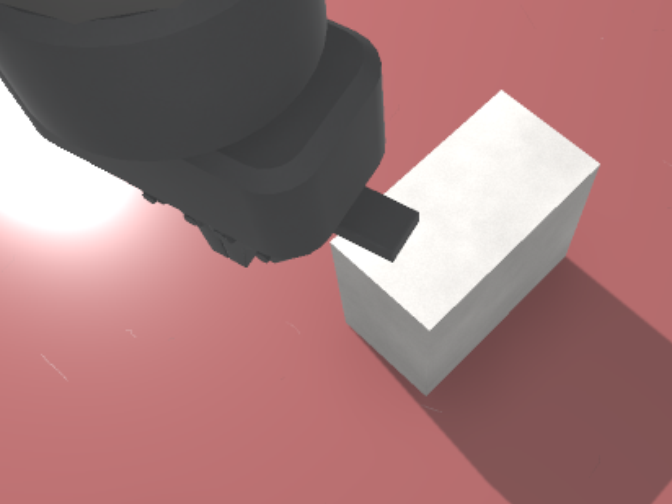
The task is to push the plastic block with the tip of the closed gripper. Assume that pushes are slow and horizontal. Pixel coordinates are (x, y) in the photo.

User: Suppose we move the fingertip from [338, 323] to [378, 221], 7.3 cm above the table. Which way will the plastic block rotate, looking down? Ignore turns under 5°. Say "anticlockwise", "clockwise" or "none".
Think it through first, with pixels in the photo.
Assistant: In the photo, it goes mostly up.
The center of mass is at [462, 249]. Projected to the push's height, it's at [465, 218].
The push's line passes left of the center of mass.
Pushing up, left of the center of mass, turns it clockwise.
Answer: clockwise
